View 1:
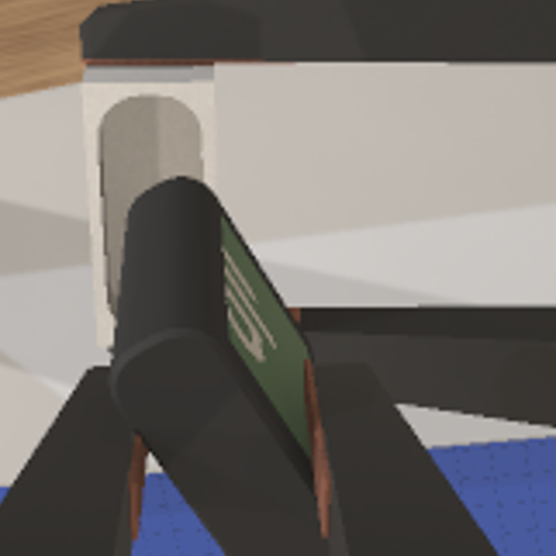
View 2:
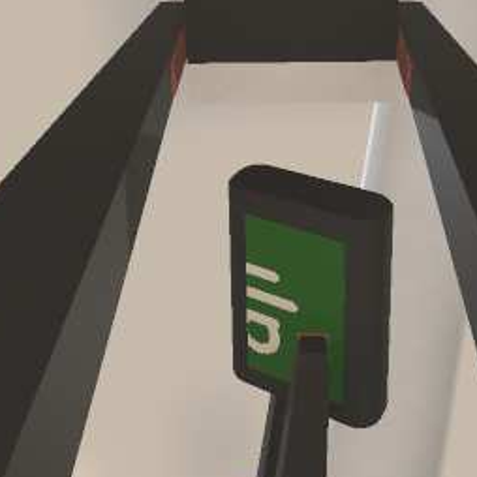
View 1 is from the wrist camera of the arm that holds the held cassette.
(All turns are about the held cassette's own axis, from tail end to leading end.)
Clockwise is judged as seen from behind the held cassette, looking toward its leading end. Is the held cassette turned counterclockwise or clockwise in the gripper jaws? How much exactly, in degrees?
Counterclockwise, 30°

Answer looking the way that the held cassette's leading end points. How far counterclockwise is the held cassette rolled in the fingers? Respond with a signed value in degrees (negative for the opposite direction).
30

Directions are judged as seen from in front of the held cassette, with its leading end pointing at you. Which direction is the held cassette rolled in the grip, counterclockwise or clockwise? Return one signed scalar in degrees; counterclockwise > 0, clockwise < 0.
-30

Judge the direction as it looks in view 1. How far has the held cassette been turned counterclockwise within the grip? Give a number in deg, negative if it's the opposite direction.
30
